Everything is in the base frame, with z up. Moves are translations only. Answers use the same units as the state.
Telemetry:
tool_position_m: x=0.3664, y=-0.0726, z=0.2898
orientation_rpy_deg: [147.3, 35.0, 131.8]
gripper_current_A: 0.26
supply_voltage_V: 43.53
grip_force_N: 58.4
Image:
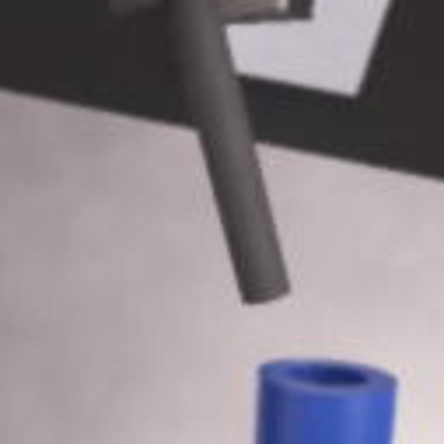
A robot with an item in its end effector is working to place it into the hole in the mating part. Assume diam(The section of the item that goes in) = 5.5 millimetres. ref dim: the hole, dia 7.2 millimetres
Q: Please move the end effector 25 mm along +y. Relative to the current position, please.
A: x=0.0000, y=0.0250, z=0.0000
